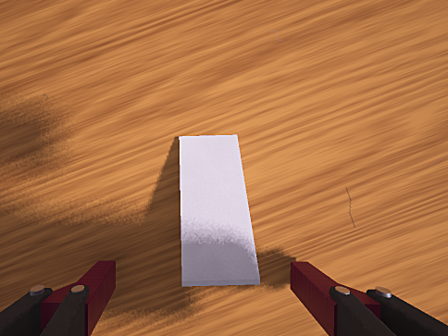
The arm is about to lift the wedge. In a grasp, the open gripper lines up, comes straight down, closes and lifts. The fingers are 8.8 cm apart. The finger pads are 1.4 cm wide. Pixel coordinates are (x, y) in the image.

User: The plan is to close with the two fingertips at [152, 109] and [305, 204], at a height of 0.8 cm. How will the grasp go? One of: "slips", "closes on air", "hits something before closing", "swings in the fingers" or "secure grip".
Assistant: slips
